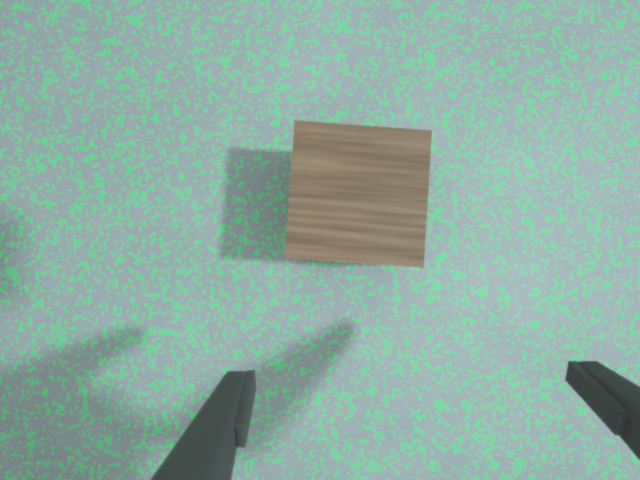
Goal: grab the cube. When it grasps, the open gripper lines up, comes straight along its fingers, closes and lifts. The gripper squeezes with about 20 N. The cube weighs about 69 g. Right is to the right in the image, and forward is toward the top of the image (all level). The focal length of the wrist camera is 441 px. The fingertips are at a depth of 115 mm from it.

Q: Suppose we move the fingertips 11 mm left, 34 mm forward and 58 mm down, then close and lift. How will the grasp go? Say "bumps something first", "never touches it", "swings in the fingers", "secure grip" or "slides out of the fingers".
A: secure grip

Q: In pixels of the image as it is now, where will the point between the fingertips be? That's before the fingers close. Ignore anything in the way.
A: (351, 248)

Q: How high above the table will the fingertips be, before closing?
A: 28 mm

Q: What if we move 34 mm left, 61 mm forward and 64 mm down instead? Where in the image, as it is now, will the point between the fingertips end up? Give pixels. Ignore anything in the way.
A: (291, 182)

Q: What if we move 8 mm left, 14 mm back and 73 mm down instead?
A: (355, 361)

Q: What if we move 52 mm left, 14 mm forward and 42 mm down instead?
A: (237, 301)

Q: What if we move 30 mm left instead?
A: (297, 374)

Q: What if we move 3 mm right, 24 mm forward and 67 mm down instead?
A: (383, 273)

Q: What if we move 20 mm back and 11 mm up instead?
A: (422, 470)

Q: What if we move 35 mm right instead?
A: (546, 373)
